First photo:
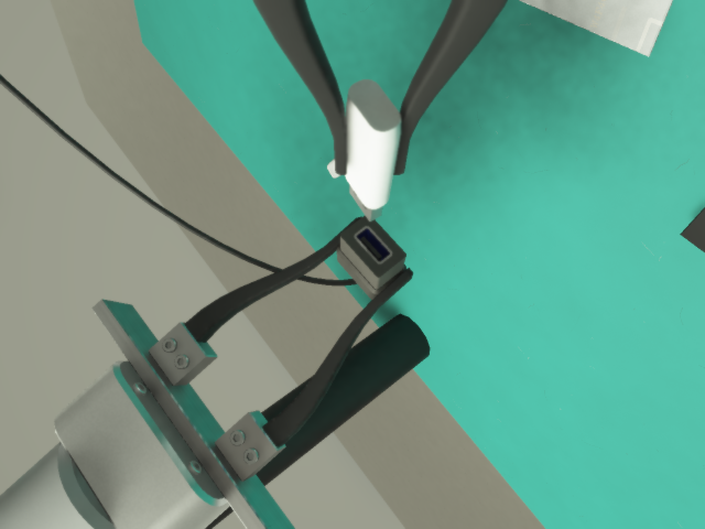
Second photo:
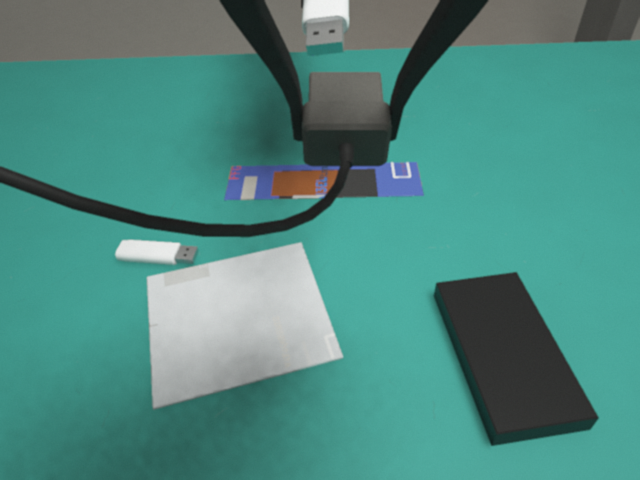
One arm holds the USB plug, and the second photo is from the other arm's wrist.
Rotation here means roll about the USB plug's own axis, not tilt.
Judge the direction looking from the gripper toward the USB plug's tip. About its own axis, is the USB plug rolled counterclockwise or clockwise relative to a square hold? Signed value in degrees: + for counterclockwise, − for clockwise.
31.7
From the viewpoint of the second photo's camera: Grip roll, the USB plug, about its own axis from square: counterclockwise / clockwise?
clockwise
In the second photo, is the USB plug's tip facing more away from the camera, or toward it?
toward
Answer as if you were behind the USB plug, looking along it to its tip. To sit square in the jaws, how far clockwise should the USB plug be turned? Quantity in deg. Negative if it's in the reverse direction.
31.7
